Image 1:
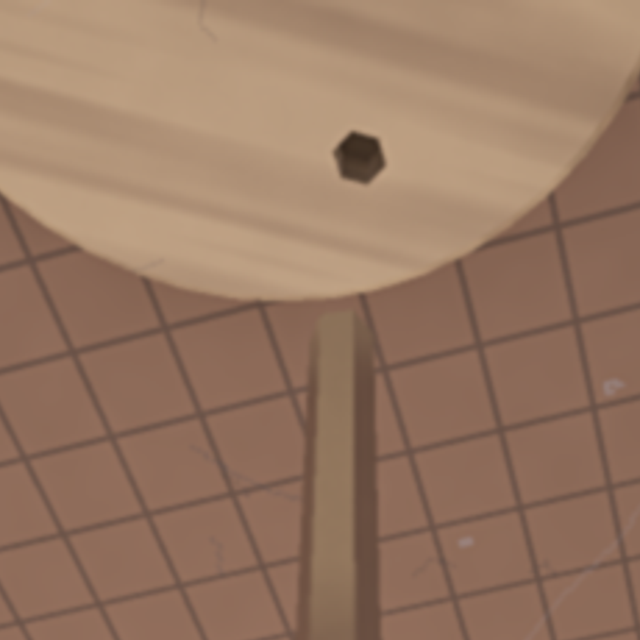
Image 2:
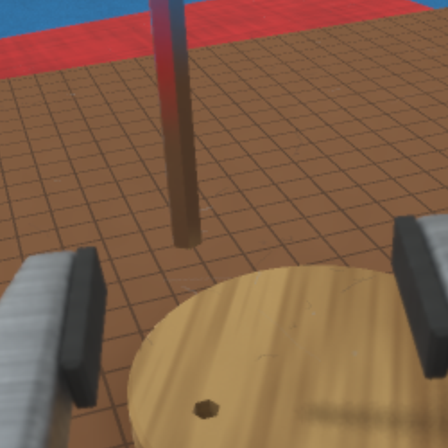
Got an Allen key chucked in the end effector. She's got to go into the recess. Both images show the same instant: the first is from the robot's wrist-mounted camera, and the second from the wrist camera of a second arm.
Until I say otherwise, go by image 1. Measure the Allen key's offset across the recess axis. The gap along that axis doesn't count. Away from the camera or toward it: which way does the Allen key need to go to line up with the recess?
toward
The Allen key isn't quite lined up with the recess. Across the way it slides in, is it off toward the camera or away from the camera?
away
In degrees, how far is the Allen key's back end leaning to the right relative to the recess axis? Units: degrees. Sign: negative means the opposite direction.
+1
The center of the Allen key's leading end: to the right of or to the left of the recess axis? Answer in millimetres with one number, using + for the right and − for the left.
-0.8
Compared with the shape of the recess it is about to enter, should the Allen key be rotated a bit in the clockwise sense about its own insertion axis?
Yes
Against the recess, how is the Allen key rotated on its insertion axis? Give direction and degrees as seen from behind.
Anticlockwise 22°
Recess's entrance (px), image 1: (359, 158)
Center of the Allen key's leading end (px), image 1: (341, 336)
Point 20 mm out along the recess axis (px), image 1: (355, 241)
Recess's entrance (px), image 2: (206, 409)
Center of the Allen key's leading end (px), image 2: (187, 242)
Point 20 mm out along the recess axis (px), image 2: (199, 324)
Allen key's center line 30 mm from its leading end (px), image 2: (171, 64)
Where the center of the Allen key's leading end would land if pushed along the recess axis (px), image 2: (200, 406)
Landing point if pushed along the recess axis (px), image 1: (351, 168)
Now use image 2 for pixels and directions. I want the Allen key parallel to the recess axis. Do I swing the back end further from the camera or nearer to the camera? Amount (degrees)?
Further, 1 degree
